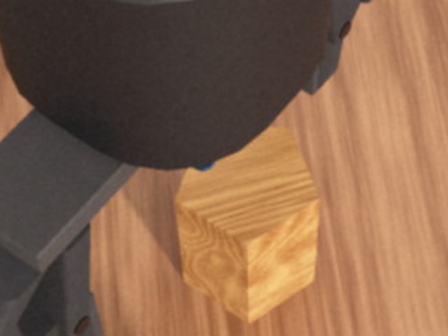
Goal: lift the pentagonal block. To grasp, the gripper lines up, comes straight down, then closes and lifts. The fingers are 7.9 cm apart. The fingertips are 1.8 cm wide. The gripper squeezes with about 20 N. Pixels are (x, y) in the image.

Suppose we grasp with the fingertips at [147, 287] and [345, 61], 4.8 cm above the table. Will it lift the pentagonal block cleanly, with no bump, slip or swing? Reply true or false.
false
